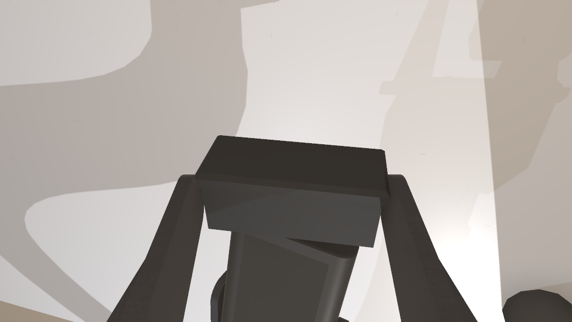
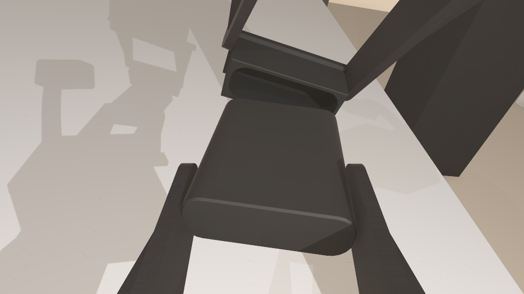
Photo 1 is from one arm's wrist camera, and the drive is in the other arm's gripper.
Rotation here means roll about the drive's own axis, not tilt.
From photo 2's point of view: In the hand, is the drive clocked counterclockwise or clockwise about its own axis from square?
Clockwise
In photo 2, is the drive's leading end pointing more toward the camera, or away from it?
Away
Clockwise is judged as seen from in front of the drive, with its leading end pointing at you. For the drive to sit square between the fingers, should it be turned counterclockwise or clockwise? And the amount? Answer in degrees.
6.3 degrees clockwise
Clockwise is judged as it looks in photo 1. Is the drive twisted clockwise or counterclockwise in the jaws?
Counterclockwise
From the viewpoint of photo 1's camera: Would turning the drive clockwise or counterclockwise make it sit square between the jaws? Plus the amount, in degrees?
6.3 degrees clockwise
